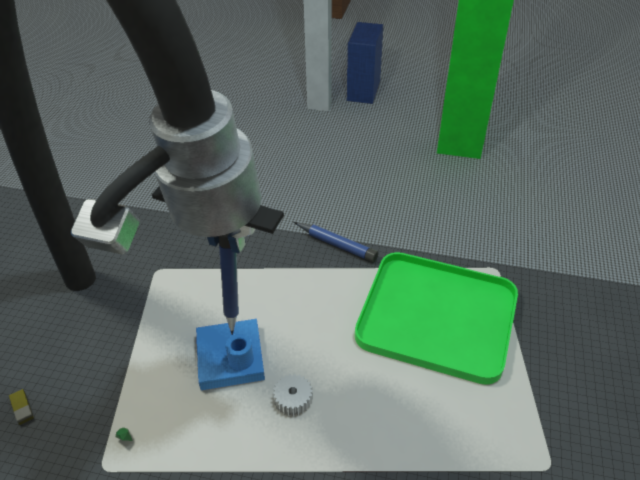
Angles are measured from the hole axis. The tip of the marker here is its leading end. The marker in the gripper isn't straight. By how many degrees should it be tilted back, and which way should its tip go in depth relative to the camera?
6.8°, tip away from the camera
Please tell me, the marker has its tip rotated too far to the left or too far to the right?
Too far to the left.
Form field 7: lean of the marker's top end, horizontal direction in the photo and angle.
Right, 5.5°
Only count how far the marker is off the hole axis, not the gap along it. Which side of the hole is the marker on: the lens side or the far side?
the lens side
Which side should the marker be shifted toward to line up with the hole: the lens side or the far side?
the far side
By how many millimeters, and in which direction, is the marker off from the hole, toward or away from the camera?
5.8 mm toward the camera
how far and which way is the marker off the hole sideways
4.5 mm left
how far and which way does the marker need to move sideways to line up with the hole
4.5 mm right
